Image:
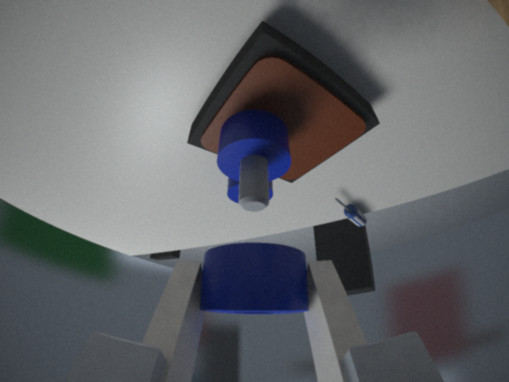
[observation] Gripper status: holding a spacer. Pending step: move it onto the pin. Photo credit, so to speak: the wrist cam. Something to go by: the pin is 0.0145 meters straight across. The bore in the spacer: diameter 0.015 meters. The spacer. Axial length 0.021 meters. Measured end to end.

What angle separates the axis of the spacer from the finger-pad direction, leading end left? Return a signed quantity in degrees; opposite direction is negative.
0
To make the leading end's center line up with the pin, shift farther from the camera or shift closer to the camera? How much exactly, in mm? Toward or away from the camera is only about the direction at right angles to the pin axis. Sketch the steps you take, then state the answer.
Leading end at (254, 258), pin at (253, 206)
Gap along the axis ≈ 26.6 mm
Pushed straight on, it lands at (254, 197)
Its miss has a component of 9.3 px closer to the camera
Scale that way ≈ 1.01 px/mm
Offset = 9.3 / 1.01 = 9.2 mm
=> 9.2 mm farther
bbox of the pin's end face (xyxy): [242, 201, 265, 211]
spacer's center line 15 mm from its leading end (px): (254, 297)
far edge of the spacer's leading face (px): (254, 269)
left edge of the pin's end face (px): (242, 206)
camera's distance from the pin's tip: 10.6 cm
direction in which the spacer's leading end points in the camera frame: [0.01, -0.84, 0.53]
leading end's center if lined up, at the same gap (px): (253, 263)
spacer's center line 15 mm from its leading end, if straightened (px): (254, 297)
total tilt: 3 degrees
